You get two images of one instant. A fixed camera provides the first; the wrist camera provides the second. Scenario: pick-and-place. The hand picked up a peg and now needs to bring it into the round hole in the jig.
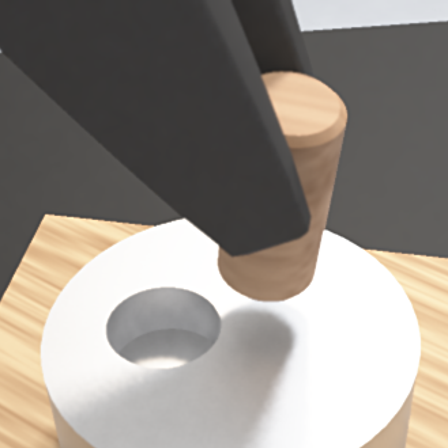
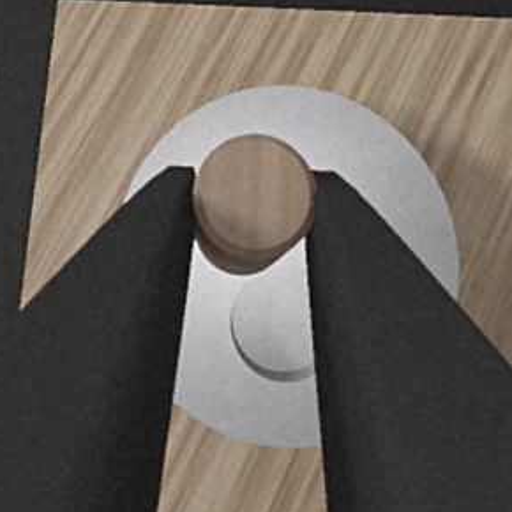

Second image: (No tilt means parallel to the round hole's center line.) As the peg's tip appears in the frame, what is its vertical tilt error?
Tip tilted down
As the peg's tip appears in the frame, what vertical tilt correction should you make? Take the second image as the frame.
Tip tilted up
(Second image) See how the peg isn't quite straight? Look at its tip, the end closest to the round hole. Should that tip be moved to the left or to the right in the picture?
Right
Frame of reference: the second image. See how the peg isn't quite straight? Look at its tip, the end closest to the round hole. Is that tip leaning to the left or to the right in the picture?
Left
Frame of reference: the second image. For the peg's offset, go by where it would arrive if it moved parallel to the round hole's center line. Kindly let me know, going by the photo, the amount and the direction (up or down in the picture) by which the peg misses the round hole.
Up, 21 mm
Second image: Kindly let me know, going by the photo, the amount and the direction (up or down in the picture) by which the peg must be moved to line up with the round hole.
Down, 21 mm
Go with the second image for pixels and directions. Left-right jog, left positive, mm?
-10 mm
